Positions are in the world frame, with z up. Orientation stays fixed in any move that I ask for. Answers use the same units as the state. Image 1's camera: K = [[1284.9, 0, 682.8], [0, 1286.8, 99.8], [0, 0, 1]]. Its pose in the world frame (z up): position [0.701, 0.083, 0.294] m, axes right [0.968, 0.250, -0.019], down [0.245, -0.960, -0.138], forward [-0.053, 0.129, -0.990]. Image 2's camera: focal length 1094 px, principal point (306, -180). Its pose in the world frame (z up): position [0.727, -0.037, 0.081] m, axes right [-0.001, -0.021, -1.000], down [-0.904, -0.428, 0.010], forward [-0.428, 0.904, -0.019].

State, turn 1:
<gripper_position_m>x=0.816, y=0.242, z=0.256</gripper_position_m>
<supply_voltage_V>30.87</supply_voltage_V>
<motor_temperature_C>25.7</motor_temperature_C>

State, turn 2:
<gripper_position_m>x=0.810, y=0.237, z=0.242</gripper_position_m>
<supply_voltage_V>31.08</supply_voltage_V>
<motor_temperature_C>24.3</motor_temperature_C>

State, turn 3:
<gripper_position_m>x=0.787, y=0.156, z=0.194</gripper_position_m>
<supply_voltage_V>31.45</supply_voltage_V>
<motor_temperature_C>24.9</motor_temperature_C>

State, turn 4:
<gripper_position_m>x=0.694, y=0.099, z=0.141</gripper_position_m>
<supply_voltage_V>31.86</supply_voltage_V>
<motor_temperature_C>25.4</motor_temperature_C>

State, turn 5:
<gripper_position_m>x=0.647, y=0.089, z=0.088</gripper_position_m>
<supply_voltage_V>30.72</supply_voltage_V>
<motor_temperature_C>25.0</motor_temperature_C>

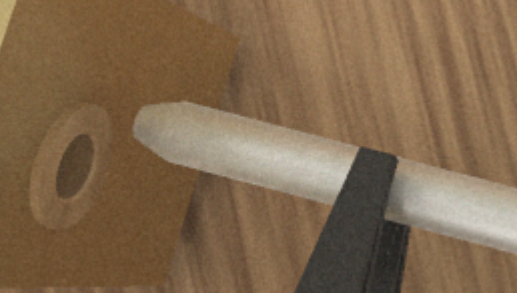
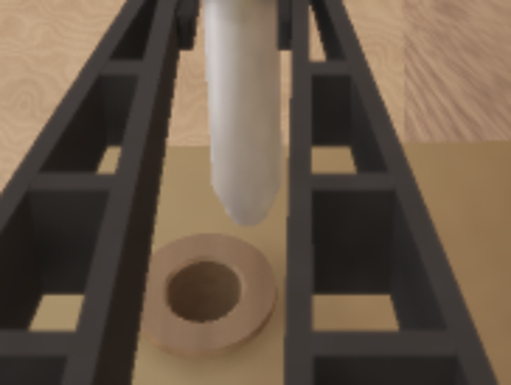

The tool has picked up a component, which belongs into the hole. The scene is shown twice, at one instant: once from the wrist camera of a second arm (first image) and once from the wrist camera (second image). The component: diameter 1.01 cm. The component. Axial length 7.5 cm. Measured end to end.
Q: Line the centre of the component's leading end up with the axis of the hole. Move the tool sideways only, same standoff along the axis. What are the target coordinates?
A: x=0.647, y=0.080, z=0.094

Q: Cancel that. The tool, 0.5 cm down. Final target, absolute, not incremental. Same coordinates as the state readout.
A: x=0.647, y=0.089, z=0.083

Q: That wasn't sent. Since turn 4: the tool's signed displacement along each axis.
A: x=-0.047, y=-0.010, z=-0.053
